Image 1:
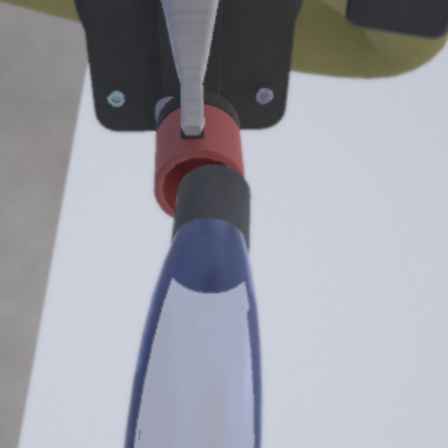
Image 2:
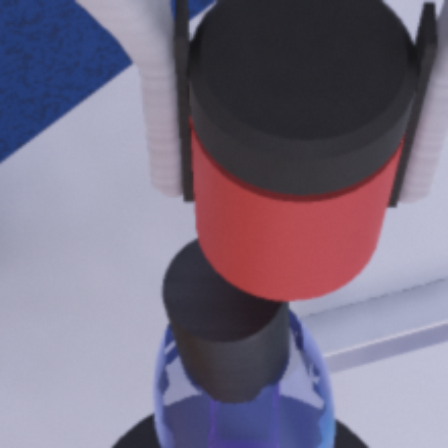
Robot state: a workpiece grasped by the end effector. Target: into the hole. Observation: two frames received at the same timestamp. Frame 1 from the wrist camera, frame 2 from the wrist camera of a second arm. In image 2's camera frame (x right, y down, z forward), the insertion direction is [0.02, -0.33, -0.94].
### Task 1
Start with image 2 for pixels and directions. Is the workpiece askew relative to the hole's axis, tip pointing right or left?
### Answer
left

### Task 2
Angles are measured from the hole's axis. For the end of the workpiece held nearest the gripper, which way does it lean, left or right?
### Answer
right

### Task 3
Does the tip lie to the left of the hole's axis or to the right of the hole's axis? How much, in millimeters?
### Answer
6.3 mm left

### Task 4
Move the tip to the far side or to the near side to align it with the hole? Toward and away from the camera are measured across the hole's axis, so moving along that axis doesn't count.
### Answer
far side

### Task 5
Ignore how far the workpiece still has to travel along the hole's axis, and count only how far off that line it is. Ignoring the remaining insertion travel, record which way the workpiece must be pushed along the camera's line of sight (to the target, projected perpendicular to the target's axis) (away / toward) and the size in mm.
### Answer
Away, 2.7 mm

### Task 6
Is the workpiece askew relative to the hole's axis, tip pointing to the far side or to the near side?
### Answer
near side

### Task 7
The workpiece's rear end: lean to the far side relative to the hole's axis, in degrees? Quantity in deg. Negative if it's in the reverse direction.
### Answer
5
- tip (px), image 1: (214, 192)
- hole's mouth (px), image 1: (199, 190)
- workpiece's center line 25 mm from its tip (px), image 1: (206, 293)
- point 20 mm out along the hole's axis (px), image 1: (201, 257)
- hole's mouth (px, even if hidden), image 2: (288, 220)
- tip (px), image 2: (224, 285)
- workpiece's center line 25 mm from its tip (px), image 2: (237, 368)
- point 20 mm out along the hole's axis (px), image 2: (278, 315)
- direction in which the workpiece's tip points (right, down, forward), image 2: [-0.05, -0.25, -0.97]
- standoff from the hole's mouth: 9.0 mm
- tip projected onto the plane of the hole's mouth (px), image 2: (224, 240)
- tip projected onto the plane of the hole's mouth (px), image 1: (212, 164)

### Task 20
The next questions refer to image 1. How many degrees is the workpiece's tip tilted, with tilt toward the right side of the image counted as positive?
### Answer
5°

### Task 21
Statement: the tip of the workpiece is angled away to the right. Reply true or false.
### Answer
true

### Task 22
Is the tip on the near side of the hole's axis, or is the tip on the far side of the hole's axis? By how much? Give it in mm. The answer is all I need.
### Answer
6.3 mm to the near side
